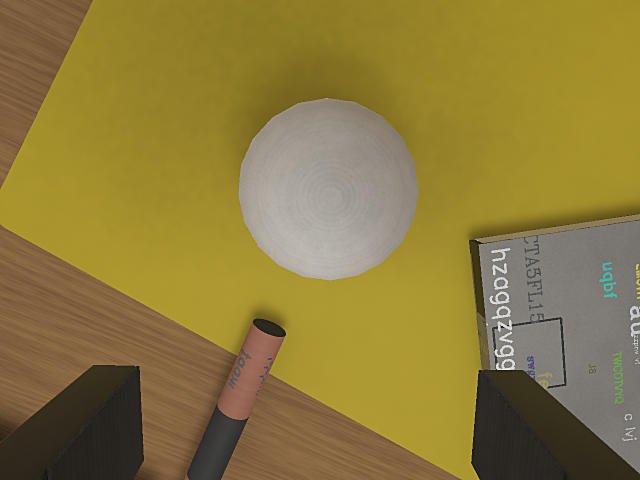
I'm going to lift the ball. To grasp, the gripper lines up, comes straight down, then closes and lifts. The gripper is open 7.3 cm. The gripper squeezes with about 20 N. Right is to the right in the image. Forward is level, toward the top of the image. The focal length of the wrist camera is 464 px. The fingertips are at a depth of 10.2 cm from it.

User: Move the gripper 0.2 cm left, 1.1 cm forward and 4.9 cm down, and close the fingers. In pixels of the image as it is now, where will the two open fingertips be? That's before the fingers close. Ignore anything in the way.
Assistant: [190, 298] and [418, 302]

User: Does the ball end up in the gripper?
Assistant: No.
